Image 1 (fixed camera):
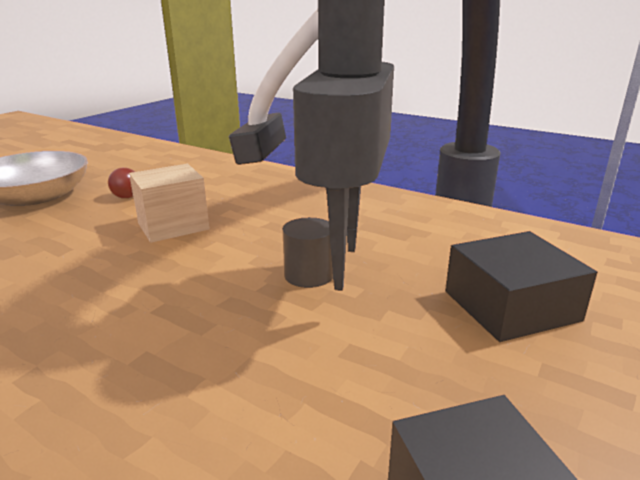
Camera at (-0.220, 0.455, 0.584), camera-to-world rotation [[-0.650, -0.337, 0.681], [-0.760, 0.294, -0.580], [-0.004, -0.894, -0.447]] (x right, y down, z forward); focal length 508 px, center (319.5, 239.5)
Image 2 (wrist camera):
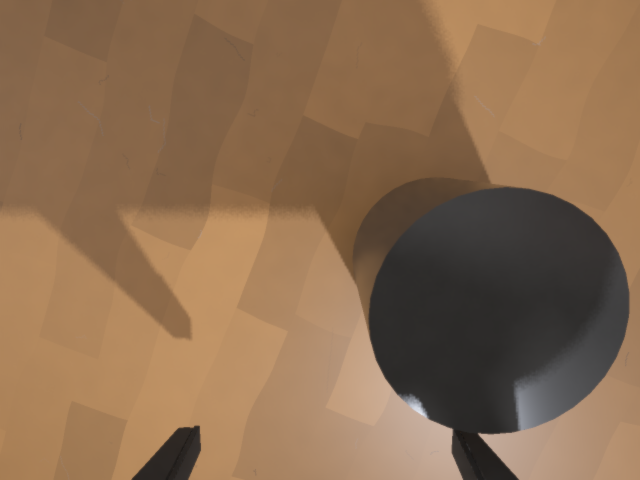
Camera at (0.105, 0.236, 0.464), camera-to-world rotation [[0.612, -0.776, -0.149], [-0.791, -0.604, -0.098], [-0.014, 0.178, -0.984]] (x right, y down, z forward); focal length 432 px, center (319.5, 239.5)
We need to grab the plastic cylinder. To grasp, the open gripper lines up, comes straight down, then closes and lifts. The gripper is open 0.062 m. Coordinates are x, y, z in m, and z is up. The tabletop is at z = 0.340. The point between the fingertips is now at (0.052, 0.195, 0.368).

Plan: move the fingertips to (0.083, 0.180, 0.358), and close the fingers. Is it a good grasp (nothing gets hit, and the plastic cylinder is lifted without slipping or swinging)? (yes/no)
no
